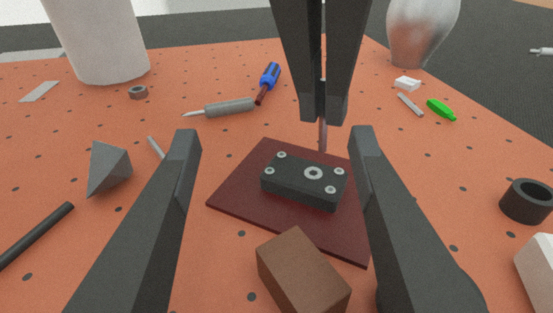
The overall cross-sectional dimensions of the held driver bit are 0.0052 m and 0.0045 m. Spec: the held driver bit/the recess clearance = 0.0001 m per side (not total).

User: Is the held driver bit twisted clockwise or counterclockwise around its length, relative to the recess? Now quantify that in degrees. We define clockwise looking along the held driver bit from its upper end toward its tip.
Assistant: Hard to tell from this view: probably between 33 deg clockwise and 7 deg counterclockwise. A closer look or another angle would help.

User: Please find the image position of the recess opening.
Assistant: (313,172)

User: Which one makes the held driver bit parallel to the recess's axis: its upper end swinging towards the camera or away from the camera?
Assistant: towards

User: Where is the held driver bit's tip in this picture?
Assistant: (322,150)

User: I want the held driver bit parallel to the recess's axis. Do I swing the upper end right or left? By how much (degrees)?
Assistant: right, 4 deg

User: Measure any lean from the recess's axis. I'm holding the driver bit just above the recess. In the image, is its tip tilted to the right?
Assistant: Yes

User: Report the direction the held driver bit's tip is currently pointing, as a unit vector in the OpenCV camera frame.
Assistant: [0.07, 0.82, 0.56]

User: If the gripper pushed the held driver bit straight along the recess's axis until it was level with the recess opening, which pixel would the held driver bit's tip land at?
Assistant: (320,171)

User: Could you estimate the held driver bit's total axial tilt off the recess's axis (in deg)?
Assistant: 5 deg
